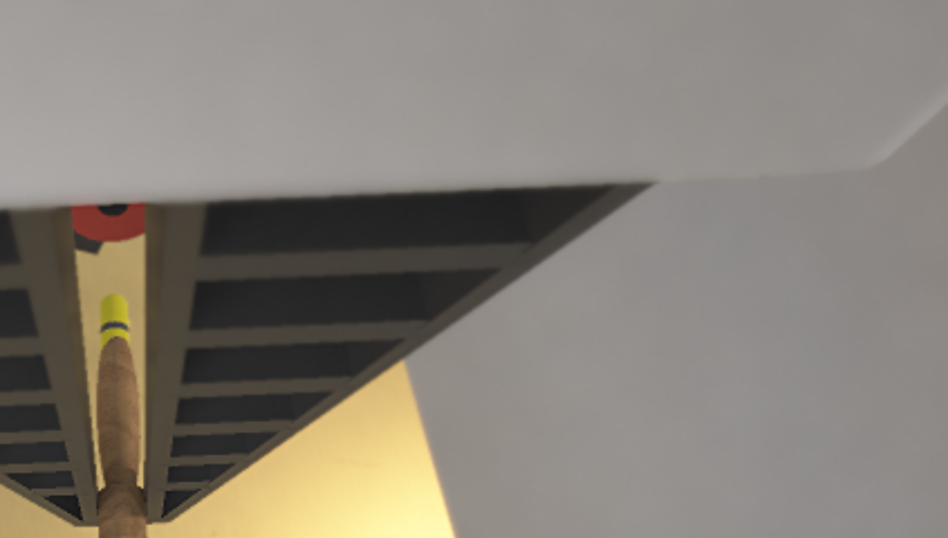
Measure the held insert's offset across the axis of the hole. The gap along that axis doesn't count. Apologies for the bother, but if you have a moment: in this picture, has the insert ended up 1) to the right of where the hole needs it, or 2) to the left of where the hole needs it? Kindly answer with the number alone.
2
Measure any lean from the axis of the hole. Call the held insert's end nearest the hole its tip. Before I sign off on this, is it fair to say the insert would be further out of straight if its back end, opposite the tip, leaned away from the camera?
Yes
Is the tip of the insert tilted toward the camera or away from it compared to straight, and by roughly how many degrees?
Toward the camera, 3°
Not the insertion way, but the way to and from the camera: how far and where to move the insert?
10.0 mm closer to the camera
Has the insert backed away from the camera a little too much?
Yes
